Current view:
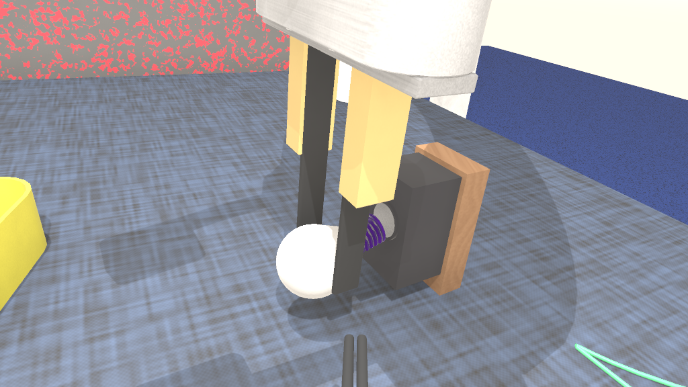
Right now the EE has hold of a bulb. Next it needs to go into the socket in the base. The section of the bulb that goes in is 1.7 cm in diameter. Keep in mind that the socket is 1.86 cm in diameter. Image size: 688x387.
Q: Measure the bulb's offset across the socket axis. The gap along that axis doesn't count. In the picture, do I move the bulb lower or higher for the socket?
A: Move it higher in the picture.
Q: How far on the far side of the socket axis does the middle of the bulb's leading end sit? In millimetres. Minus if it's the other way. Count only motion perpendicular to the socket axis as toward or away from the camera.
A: 2.3
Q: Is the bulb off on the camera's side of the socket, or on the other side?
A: the other side
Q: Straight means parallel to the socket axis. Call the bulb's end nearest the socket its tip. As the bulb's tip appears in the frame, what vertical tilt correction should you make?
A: Tip tilted down
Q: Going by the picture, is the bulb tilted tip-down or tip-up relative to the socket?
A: tip-up
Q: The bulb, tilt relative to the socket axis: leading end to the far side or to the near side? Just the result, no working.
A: near side
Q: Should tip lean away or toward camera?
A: away
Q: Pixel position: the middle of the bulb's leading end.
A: [377, 227]
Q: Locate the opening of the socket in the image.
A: [383, 220]
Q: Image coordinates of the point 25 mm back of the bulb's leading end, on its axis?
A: [336, 248]
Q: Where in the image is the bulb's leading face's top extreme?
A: [370, 214]
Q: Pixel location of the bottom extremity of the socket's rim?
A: [388, 237]
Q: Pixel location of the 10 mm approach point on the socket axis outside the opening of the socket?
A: [367, 224]
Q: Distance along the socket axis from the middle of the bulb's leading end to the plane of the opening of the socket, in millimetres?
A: 3.7 mm
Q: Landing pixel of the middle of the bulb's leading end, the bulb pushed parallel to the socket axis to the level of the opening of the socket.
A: [382, 225]
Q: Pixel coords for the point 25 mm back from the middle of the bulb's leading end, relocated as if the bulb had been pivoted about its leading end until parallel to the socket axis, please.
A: [335, 238]
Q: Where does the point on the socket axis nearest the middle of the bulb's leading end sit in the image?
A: [377, 221]
